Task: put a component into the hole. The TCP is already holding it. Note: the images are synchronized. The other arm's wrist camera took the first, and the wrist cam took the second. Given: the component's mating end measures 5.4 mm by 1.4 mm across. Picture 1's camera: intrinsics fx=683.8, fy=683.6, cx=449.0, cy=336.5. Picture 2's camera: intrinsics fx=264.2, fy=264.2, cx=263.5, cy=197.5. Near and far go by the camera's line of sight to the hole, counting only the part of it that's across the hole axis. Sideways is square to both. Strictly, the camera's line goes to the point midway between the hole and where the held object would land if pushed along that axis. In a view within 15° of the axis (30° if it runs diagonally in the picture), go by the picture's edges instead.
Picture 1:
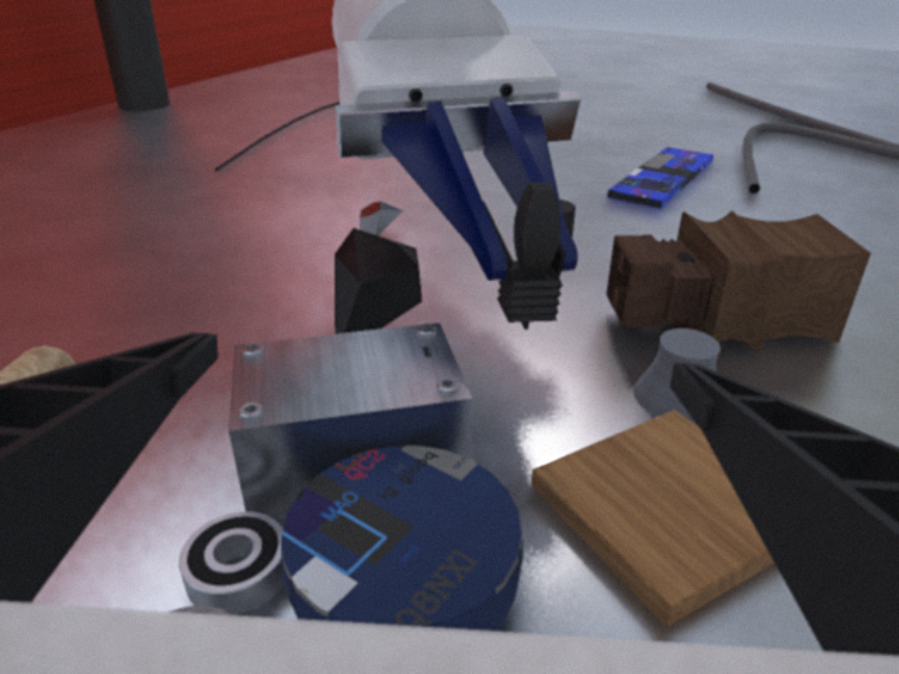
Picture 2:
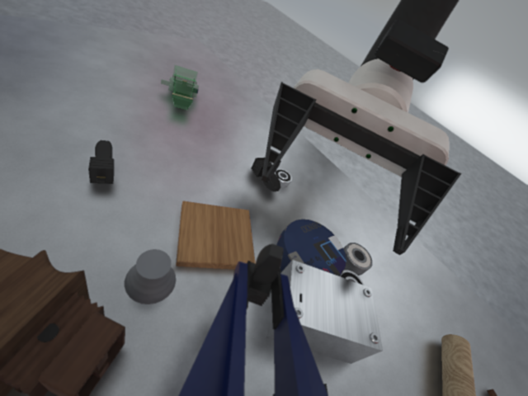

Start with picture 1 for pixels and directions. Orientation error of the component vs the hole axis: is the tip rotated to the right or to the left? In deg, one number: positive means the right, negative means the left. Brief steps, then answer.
Tip at x=524, y=325
30 mm back along its center line: x=535, y=235
If it were straight, that would be at x=530, y=236
The difference has a component of 4.9 px to the right
At about 3.47 px/mm, that's 4.9 / 3.47 = 1.4 mm
Its rear end leans asin(1.4 / 30) = 3° that way, so its tip points to the left
=> -3
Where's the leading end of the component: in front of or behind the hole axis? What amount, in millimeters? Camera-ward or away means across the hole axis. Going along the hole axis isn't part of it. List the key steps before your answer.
Picture 1: tip at x=524, y=325, hole at x=426, y=351
Picture 2: tip at x=249, y=292, hole at x=300, y=297
Let g be the gap along the axis, d the offset away from picture 1's camera, and s the offset to the right in picture 1
s ≈ 29.2 mm
In picture 1 it looks 7.7 mm out along the axis: 0.84 g + 0.54 d - 0.05 s = 7.7
In picture 2 it looks -21.0 mm out along the axis: 0.6 g - 0.73 d - 0.32 s = -21.0
Solving: g = 0.4 mm, d = 16.3 mm
=> Behind, 16.3 mm
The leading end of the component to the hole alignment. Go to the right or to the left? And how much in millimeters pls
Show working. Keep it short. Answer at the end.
Tip at x=524, y=325, hole at x=426, y=351
Gap along the axis ≈ 0.4 mm
Pushed straight in, it lands at x=524, y=326
Its miss has a component of 96.6 px to the right
Scale that way ≈ 3.3 px/mm
Offset = 96.6 / 3.3 = 29.3 mm
=> Left, 29.3 mm
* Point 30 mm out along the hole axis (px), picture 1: x=425, y=258
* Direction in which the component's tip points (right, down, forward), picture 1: [-0.05, 0.86, 0.51]
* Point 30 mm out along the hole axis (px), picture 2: x=326, y=275
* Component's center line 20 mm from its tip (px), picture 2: x=260, y=276
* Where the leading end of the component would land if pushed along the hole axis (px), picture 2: x=249, y=293
